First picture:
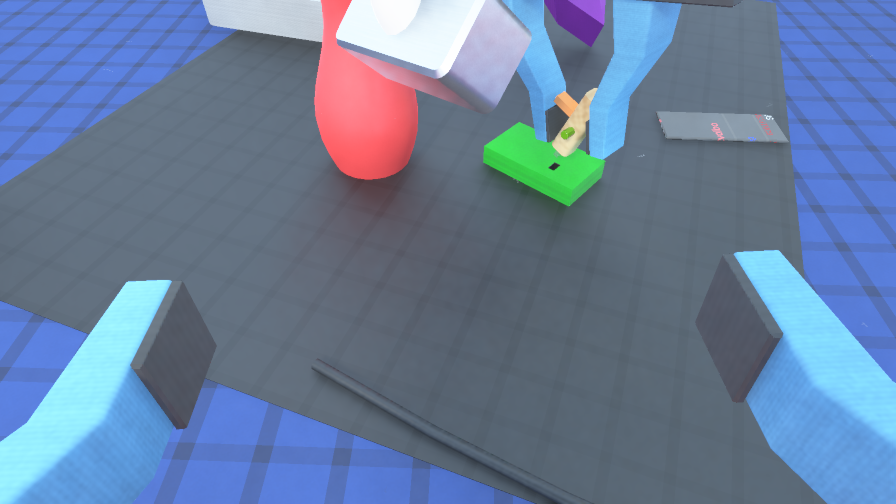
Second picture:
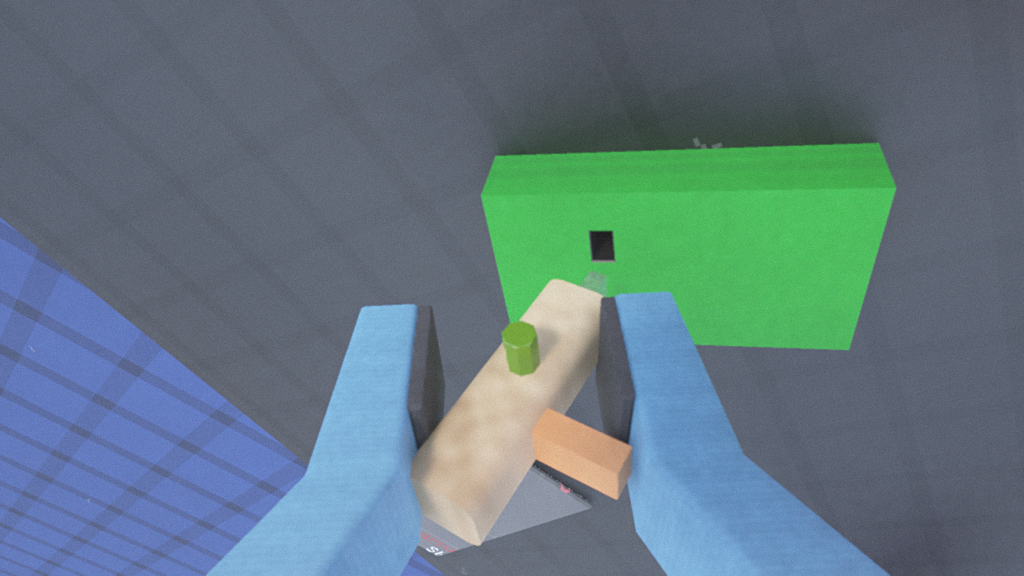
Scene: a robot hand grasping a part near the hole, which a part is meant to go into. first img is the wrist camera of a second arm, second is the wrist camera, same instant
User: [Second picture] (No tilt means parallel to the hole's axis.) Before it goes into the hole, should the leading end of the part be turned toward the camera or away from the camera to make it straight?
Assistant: away
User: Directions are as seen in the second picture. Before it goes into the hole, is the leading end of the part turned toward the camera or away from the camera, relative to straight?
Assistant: toward
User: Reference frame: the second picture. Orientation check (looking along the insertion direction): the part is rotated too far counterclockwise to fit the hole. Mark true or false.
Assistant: False
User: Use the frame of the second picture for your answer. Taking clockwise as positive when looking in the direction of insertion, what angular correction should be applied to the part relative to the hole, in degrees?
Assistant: -4°
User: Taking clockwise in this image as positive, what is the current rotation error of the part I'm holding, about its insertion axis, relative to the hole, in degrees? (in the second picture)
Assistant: +4°
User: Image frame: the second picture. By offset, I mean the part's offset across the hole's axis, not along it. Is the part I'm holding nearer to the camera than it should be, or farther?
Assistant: It's farther than it should be.
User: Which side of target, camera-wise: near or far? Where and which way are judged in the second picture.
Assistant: Far.
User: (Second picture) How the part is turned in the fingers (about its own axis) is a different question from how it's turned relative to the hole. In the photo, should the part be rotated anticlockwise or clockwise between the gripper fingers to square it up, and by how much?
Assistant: It should be rotated 5° clockwise between the fingers.
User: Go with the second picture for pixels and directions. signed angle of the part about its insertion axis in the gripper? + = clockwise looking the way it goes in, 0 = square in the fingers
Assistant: -5°
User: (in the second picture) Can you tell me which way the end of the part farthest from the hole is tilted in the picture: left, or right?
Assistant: Left
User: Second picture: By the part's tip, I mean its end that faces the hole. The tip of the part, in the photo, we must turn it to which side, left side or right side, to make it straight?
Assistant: left
